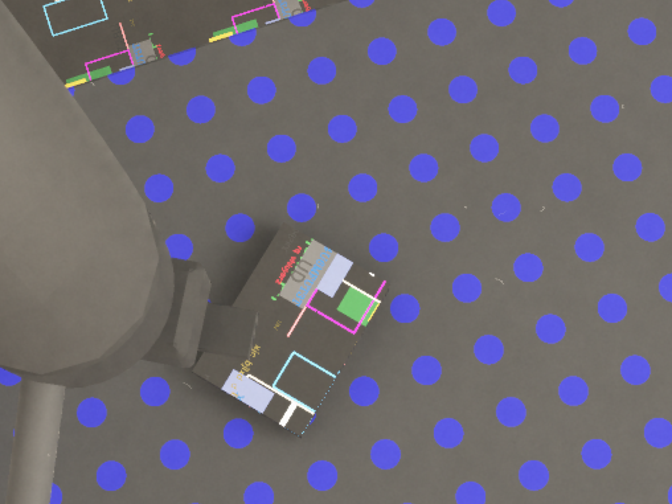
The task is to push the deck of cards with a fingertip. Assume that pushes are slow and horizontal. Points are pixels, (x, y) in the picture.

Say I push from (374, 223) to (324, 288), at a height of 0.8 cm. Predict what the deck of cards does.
It slides along with almost no turn.
